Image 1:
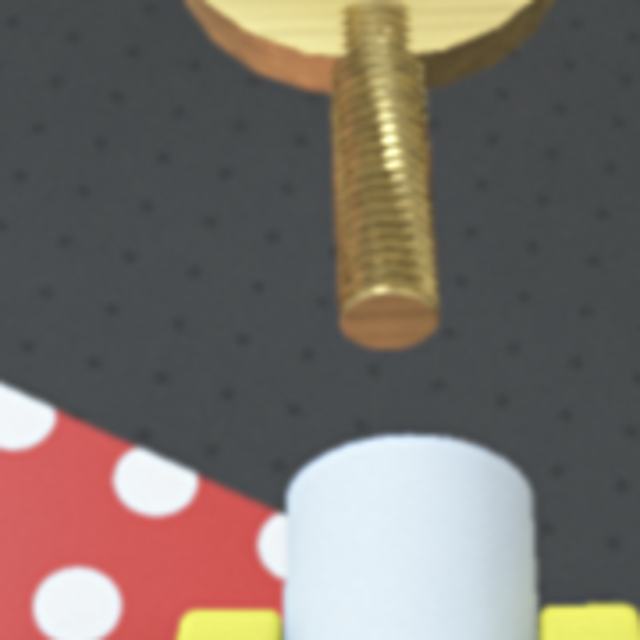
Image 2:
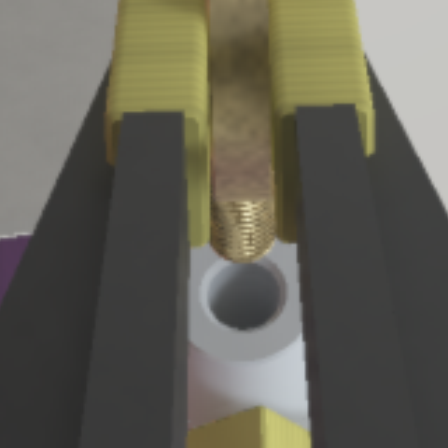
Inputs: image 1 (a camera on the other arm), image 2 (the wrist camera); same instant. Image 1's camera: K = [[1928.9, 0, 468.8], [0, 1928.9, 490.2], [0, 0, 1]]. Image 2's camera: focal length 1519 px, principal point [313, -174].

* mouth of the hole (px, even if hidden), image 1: [409, 499]
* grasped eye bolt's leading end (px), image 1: [389, 321]
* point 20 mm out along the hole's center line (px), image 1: [407, 283]
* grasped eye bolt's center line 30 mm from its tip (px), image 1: [375, 41]
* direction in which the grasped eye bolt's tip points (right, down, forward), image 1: [0.06, 0.85, -0.52]
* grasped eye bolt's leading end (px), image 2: [241, 231]
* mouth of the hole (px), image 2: [243, 291]
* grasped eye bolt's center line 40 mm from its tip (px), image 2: [236, 19]
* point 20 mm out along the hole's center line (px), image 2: [241, 202]
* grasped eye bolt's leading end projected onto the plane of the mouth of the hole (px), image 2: [243, 303]
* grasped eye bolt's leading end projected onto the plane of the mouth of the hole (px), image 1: [390, 500]

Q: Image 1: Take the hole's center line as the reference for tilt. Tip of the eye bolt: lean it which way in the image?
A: Left

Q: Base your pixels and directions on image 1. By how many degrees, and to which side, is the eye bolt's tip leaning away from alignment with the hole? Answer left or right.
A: 2 degrees, right

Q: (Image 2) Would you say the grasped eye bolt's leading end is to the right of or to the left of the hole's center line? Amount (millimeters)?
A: left, 0.1 mm
